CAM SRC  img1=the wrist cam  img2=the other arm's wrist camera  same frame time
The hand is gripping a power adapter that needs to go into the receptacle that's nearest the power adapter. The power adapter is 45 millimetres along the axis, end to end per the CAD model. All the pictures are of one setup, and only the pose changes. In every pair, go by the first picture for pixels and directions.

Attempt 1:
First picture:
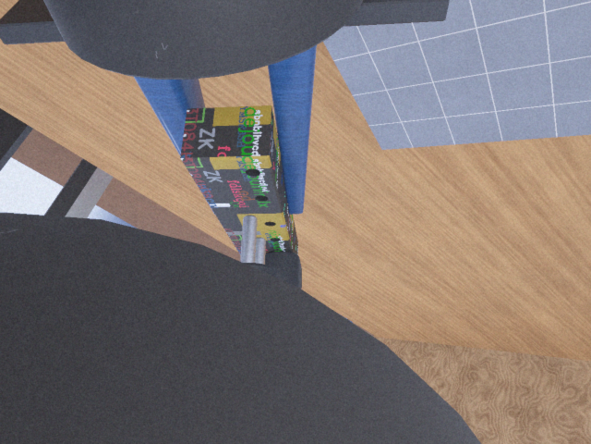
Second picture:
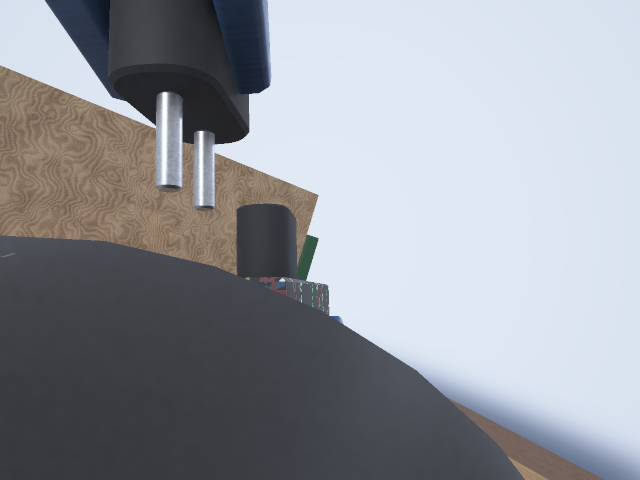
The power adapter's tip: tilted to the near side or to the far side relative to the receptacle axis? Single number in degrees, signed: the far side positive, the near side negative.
0

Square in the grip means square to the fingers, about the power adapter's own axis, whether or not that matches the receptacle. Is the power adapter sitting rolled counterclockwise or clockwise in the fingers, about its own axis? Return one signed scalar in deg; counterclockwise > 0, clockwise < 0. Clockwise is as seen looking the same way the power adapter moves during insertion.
0

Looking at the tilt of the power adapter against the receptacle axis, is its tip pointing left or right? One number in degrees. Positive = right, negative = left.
0
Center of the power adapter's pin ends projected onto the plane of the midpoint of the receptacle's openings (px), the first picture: (257, 186)

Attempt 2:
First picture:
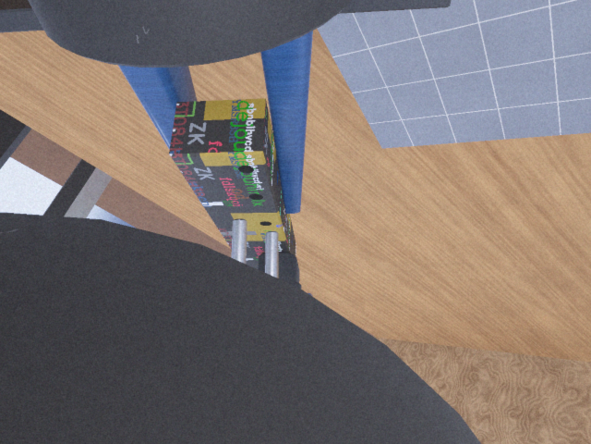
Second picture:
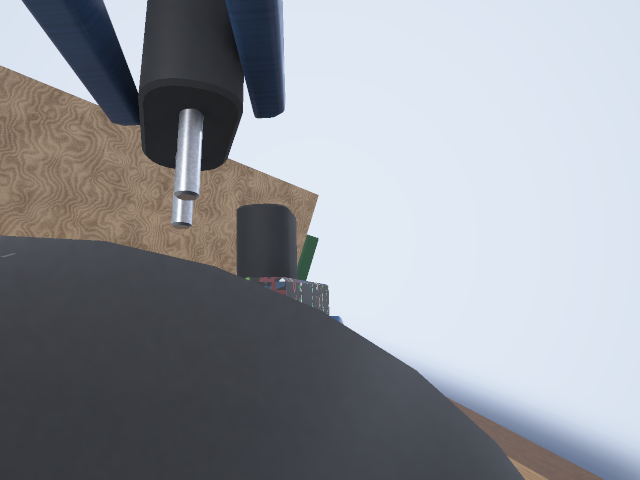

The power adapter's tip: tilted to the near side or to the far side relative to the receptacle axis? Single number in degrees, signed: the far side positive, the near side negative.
-9

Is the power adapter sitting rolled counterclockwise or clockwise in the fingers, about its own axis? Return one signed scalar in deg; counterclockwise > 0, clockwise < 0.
23

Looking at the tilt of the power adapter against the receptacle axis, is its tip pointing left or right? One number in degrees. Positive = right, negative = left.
-2
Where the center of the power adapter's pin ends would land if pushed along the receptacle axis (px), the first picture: (259, 188)

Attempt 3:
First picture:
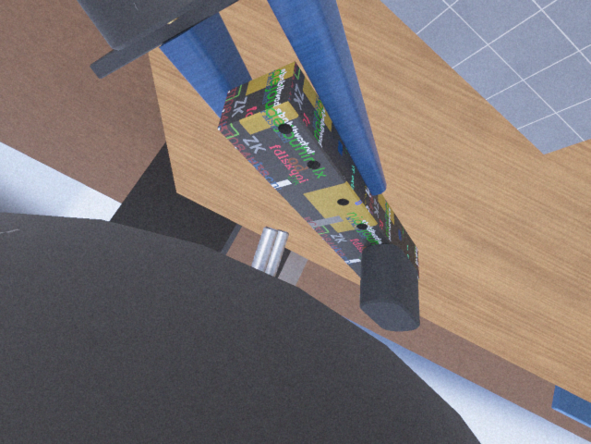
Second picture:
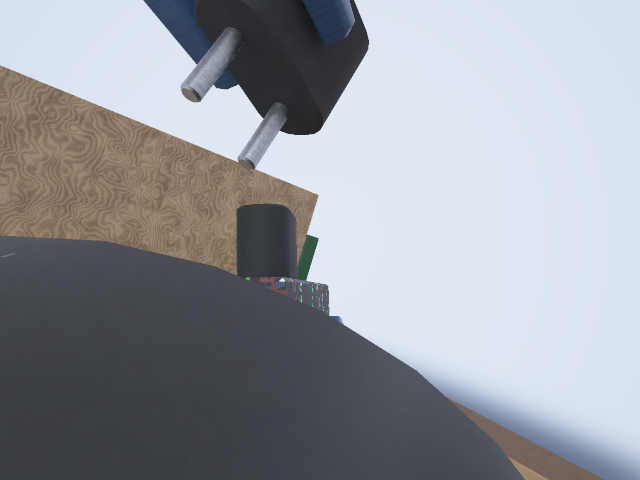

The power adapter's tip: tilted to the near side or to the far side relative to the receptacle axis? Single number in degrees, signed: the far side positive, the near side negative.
-31

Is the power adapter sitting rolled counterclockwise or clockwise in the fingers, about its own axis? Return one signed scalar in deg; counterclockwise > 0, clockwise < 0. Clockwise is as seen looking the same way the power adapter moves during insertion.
4

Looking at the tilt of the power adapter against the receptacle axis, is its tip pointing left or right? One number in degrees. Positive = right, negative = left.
10
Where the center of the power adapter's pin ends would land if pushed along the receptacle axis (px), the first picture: (289, 156)

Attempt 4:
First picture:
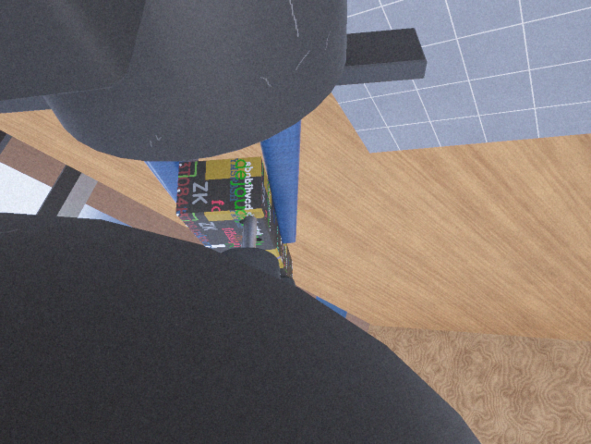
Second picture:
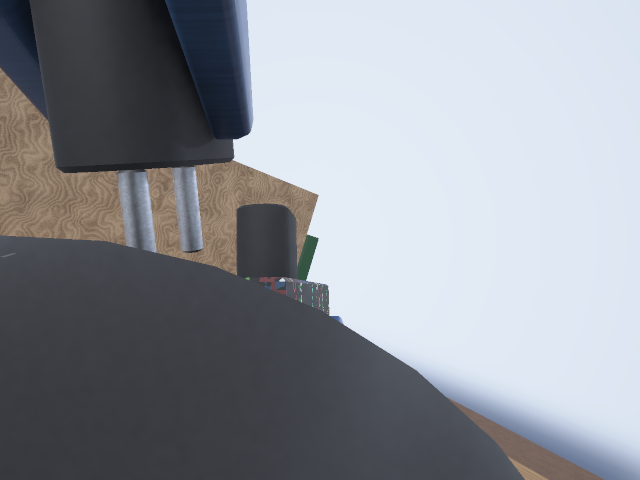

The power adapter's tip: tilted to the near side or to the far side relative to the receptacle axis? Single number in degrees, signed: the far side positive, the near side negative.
17

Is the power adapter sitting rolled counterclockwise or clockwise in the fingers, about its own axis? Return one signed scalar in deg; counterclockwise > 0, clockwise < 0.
-3

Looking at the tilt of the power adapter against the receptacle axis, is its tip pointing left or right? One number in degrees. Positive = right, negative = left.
3
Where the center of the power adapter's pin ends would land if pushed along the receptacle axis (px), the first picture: (253, 226)

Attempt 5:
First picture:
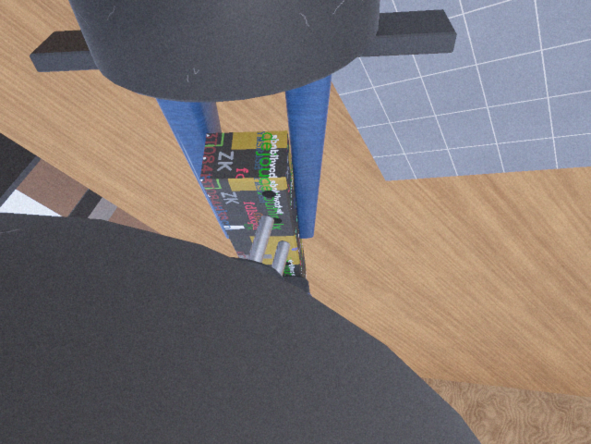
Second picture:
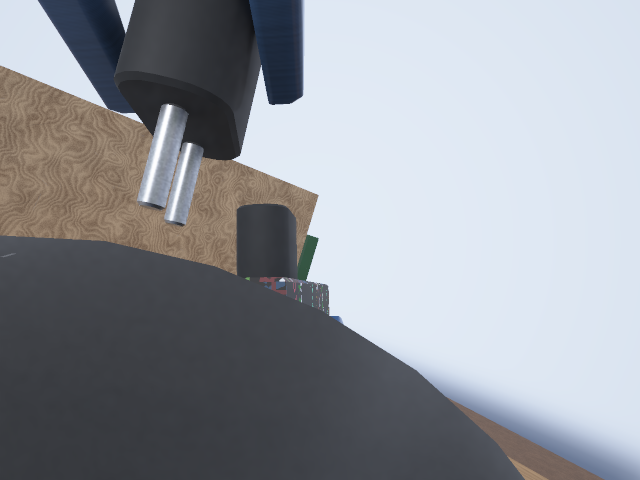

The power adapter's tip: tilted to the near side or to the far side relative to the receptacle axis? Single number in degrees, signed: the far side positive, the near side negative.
-4

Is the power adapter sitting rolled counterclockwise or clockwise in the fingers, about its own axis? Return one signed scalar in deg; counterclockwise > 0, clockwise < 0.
11

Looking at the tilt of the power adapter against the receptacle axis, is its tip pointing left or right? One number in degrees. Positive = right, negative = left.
12
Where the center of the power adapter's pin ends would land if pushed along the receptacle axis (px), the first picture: (278, 200)
